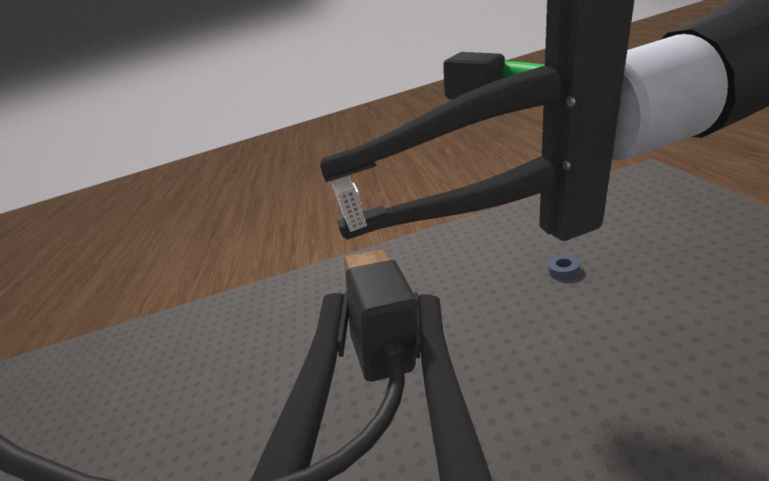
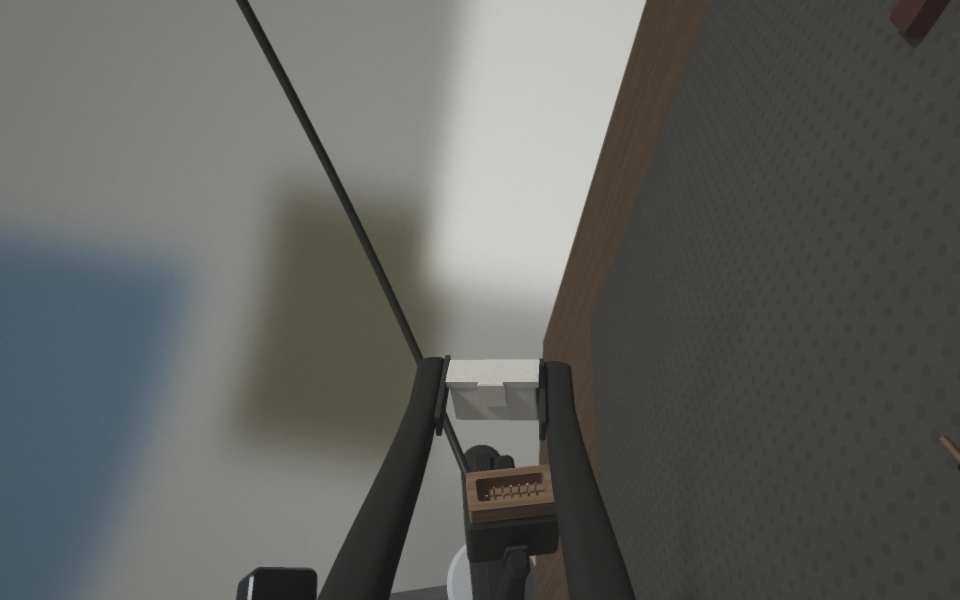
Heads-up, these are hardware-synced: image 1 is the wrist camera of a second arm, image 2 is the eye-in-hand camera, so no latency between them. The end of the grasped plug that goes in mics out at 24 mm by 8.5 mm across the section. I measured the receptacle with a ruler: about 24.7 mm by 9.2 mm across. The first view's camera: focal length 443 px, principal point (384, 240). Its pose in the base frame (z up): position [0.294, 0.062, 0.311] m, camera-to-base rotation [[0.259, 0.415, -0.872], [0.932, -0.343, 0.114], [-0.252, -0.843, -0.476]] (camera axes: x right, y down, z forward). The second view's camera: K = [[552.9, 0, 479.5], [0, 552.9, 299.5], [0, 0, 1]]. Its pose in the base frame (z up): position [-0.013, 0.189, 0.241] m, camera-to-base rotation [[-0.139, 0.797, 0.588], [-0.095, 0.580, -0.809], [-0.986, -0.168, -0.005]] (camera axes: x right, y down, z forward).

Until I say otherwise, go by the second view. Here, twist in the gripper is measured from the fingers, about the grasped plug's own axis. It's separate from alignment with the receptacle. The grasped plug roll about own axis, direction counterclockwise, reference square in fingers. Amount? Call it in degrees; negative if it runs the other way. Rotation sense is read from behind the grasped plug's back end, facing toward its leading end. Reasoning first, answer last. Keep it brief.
Across its leading end, its midline runs from (457, 409) to (539, 410)
Square in the fingers, that would run from (457, 411) to (539, 408)
So it's rolled about 3° clockwise
So: -3

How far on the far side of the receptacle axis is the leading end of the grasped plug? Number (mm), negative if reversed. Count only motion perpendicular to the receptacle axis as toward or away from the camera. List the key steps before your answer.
The second view: leading end at (498, 409), receptacle at (511, 486)
The first view: leading end at (352, 210), receptacle at (366, 285)
Let g be the gap along the axis, d the offset away from the second view's camera, and s the offset to the right in the second view
s ≈ -4.9 mm
In the second view it looks 21.1 mm out along the axis: 0.59 g + 0.81 d + 0.02 s = 21.1
In the first view it looks 7.6 mm across the axis (right is positive): -0.99 d - 0.1 s = 7.6
Solving: g = 45.8 mm, d = -7.2 mm
So: -7.2

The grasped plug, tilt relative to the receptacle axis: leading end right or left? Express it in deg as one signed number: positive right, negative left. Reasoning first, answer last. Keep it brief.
Leading end at (498, 409)
10 mm back along its center line: (494, 385)
If it were straight, that would be at (498, 385)
The difference has a component of 3.7 px left
At about 3.54 px/mm, that's 3.7 / 3.54 = 1.0 mm
Its back end leans asin(1.0 / 10) = 6° that way, so its leading end points right
So: 6

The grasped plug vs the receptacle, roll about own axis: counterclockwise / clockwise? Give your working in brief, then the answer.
Across its leading end, its midline runs from (457, 409) to (539, 410)
Matched to the receptacle, that would run from (457, 416) to (538, 403)
So it's rolled about 14° clockwise
So: Clockwise

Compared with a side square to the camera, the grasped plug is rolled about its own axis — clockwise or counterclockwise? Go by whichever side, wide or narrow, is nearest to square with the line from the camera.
Clockwise
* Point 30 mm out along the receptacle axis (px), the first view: (348, 242)
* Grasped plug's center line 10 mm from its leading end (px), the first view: (347, 198)
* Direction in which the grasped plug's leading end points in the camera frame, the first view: [0.31, 0.62, -0.72]
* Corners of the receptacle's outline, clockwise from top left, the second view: (475, 479), (543, 472), (549, 494), (478, 502)
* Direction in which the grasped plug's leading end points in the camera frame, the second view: [0.12, 0.81, 0.57]
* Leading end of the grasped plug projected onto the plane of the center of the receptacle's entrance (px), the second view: (497, 504)
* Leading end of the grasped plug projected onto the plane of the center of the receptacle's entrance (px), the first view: (381, 270)

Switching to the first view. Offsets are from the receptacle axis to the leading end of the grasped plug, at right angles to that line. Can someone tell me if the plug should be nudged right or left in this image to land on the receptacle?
It should be nudged left.

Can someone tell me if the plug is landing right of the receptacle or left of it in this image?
It's landing right of it.
